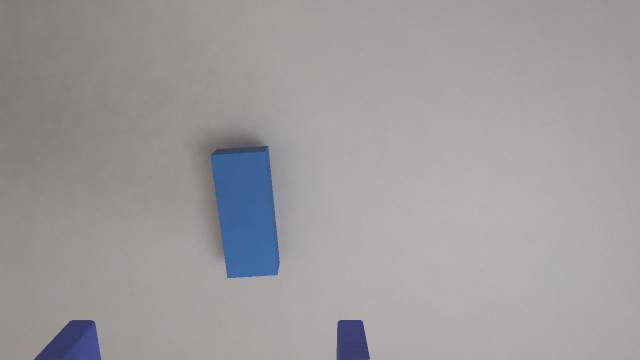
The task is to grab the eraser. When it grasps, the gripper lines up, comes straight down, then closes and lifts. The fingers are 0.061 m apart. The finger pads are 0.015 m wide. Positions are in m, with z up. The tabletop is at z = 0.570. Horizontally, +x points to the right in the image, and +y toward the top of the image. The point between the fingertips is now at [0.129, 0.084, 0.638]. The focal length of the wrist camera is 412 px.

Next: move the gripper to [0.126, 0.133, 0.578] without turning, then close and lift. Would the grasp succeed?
No.

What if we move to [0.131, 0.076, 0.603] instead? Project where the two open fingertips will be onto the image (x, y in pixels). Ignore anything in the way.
[159, 300] and [335, 300]

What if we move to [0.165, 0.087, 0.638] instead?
[239, 338] and [474, 338]

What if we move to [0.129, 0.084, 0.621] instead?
[129, 310] and [333, 310]
